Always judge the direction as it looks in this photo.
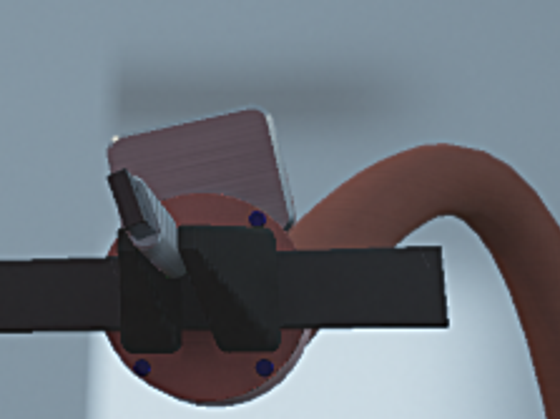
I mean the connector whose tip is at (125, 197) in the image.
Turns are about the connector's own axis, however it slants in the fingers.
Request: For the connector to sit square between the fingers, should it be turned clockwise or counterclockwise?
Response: clockwise
